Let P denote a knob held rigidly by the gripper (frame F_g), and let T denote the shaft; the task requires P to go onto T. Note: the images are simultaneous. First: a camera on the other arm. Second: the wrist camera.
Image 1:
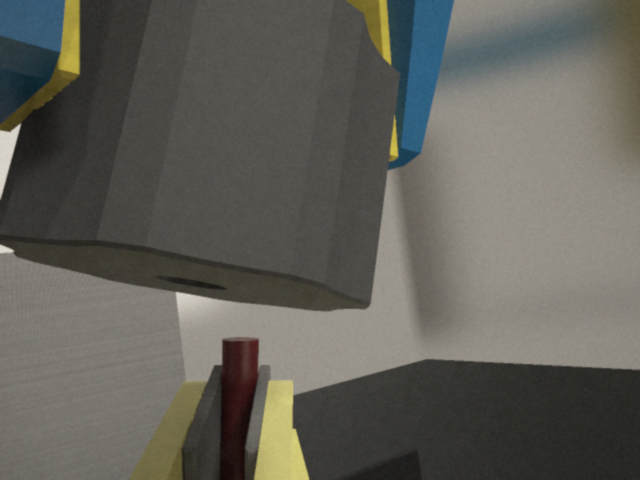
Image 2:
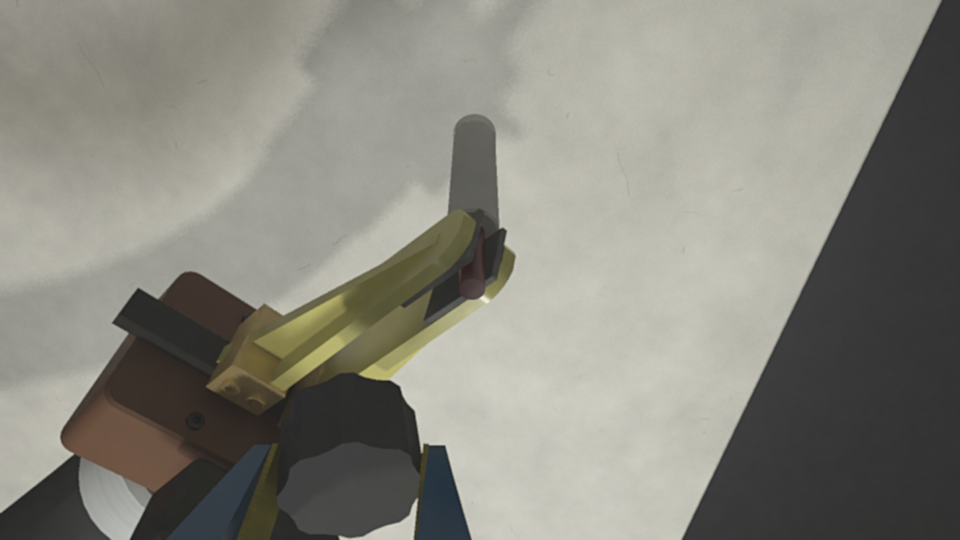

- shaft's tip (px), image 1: [240, 339]
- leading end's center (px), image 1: [191, 283]
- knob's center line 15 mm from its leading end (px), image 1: [224, 112]
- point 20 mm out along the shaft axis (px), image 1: [242, 208]
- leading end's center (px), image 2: [349, 420]
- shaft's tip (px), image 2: [472, 289]
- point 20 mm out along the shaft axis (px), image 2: [471, 353]
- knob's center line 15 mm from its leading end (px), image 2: [352, 474]
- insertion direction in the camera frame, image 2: [0.00, -0.57, 0.82]
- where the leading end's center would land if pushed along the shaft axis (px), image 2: [355, 391]
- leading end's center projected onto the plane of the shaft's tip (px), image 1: [189, 394]
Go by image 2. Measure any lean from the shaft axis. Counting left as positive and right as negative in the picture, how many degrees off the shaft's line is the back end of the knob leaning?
-11.0°
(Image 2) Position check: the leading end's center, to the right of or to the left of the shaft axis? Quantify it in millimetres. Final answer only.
left, 22.4 mm
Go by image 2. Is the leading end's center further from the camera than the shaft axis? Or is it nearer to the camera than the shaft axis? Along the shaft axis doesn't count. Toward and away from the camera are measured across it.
further
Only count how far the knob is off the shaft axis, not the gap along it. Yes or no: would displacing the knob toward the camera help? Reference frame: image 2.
Yes
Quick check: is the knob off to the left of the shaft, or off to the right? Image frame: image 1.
It's off to the left.
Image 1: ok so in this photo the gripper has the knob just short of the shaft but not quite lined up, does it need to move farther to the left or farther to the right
farther to the right
